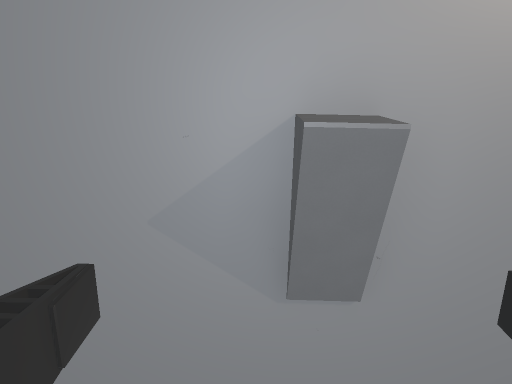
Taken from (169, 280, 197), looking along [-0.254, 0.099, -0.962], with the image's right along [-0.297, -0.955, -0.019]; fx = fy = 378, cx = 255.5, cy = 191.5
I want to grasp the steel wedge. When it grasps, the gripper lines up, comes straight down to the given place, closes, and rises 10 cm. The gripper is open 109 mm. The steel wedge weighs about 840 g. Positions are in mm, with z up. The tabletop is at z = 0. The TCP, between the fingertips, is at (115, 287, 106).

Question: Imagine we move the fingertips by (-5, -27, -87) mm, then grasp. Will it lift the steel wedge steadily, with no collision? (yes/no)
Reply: yes
